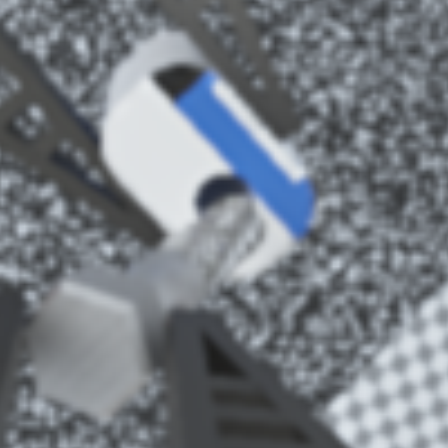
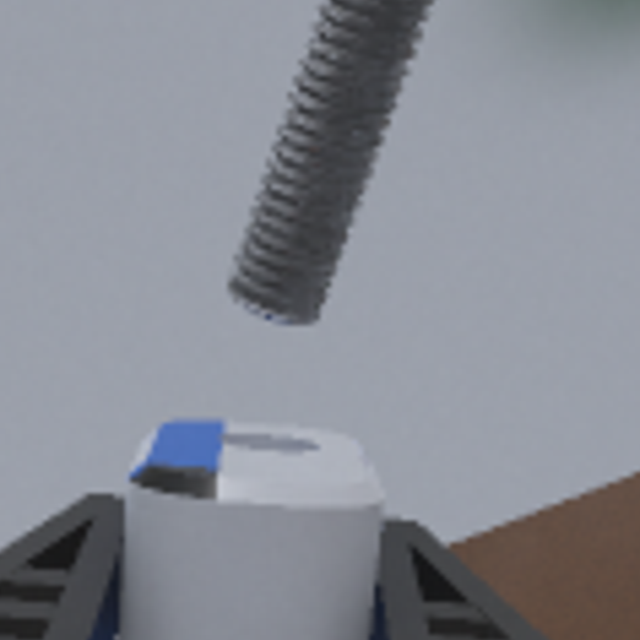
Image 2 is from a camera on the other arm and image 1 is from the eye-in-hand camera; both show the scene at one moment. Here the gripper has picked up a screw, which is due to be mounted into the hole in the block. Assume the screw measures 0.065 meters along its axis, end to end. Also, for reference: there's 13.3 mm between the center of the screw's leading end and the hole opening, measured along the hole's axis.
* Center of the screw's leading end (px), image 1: [237, 225]
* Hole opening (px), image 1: [223, 202]
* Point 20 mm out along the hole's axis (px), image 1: [231, 234]
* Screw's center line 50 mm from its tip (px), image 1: [125, 317]
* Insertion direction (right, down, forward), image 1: [0.00, -0.41, 0.91]
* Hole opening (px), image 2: [268, 442]
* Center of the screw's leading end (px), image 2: [271, 304]
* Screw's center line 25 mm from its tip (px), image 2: [360, 50]
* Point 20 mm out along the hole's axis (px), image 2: [285, 235]
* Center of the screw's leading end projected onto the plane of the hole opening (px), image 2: [260, 440]
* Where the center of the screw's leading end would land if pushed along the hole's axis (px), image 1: [232, 204]
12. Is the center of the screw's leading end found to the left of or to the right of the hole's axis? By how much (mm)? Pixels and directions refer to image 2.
Left, 1 mm
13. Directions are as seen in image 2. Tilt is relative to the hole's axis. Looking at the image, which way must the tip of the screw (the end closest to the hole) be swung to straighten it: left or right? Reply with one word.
right
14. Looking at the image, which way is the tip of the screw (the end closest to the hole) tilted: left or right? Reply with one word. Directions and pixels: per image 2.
left
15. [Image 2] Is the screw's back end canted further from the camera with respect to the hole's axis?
No
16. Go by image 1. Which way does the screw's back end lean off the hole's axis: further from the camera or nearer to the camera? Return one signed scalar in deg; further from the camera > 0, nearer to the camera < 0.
-7
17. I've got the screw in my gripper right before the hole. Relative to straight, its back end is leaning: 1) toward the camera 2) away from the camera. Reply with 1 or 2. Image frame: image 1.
1
